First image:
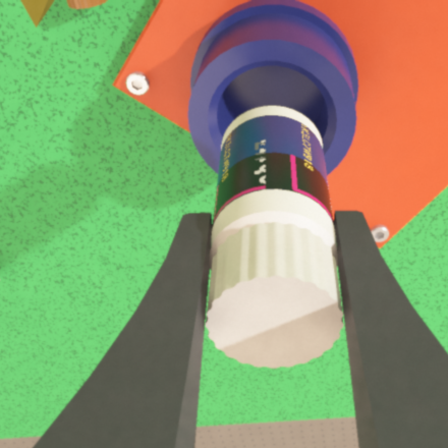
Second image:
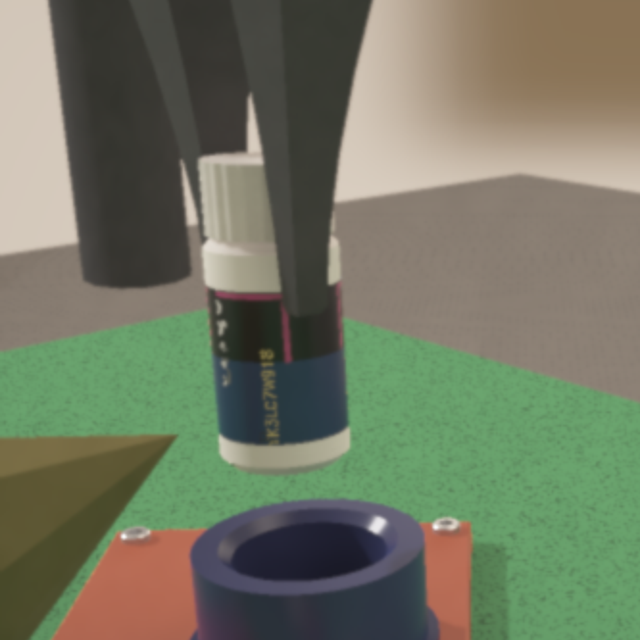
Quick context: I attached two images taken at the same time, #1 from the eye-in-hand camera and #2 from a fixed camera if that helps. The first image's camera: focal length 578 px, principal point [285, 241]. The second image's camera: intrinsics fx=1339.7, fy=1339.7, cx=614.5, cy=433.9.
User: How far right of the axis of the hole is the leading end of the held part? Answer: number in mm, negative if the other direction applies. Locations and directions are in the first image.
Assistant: 0
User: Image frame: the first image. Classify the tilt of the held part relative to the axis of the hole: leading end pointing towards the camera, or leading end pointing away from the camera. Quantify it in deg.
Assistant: Towards, 1°
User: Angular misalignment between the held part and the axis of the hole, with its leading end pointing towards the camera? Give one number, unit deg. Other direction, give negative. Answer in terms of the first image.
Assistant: +1
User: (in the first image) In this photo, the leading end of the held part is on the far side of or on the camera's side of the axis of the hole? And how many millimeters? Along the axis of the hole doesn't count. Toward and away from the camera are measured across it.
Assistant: Camera's side, 3 mm
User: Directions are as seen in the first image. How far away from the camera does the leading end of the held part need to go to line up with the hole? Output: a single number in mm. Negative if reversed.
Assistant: +3
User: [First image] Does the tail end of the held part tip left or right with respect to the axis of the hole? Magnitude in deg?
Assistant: Right, 2°
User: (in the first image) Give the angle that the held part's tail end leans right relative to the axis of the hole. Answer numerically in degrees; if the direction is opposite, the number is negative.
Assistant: +2
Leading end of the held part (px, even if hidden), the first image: [271, 147]
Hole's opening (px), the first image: [272, 123]
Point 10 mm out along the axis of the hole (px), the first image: [270, 143]
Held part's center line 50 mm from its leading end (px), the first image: [274, 320]
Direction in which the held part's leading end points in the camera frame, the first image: [-0.03, -0.65, 0.76]
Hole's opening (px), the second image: [309, 542]
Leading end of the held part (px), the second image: [286, 459]
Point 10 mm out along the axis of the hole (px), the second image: [305, 490]
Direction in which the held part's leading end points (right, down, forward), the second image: [0.00, 0.95, 0.30]
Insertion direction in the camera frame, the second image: [-0.01, 0.94, 0.34]
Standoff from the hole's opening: 16 mm
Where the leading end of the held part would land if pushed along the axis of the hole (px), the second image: [293, 546]
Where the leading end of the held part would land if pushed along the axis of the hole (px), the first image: [274, 112]
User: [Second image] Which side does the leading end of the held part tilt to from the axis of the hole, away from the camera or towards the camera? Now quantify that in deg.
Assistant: Towards, 3°
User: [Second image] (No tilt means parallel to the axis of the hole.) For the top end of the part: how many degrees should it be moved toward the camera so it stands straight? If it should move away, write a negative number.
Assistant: +3°
